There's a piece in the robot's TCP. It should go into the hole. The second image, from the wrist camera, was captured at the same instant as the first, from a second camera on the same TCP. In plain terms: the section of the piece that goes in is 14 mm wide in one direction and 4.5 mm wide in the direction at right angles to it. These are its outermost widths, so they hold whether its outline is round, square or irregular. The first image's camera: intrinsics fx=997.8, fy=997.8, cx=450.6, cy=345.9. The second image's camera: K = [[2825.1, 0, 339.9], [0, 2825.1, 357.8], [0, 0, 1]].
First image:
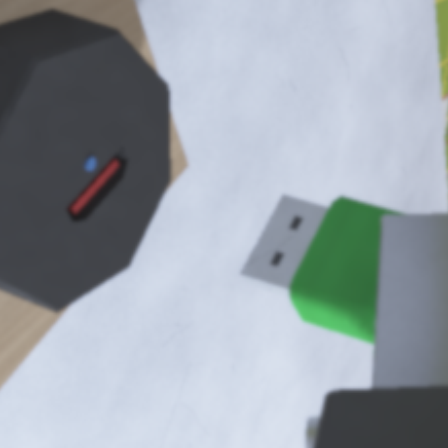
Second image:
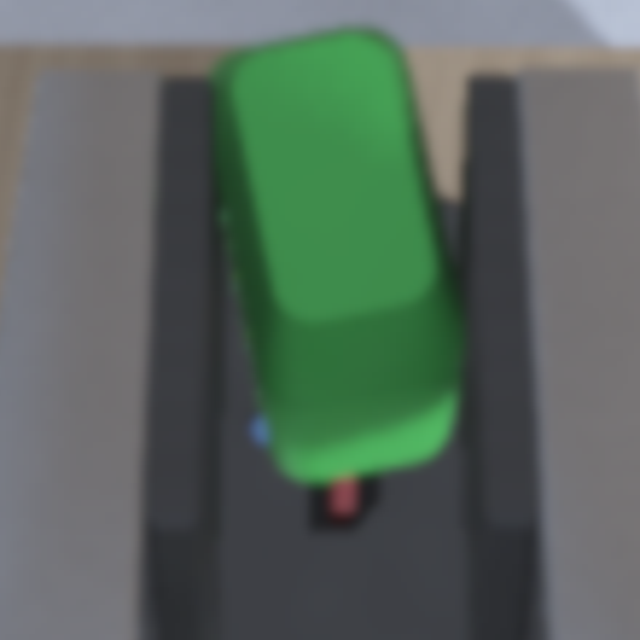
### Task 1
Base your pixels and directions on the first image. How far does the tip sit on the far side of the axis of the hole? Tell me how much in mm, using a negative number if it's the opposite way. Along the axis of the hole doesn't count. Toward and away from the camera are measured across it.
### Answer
-1.5
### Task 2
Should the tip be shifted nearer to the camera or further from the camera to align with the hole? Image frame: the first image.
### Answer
further
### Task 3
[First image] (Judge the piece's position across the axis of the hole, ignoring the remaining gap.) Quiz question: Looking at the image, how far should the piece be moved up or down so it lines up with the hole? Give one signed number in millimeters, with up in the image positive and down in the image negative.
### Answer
-0.9 mm
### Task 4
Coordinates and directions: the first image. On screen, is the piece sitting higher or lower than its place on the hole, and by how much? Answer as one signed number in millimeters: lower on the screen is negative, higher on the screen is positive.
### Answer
+0.9 mm
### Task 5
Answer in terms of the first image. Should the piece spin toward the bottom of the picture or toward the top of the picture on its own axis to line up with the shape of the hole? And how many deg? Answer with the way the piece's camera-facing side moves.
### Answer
up, 11 degrees
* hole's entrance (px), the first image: (100, 187)
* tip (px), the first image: (265, 241)
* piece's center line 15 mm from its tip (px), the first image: (357, 269)
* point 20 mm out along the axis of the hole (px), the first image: (209, 227)
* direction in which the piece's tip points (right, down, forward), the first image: [-0.92, -0.29, 0.27]
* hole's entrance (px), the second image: (344, 430)
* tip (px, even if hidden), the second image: (335, 351)
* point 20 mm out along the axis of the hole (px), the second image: (357, 379)
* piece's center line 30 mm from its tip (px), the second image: (334, 220)
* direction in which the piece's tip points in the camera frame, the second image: [0.00, 0.21, 0.98]
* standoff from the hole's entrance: 30.0 mm
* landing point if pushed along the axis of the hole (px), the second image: (318, 431)
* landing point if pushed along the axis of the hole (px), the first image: (96, 180)
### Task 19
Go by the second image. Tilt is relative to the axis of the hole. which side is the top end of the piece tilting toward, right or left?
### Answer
left
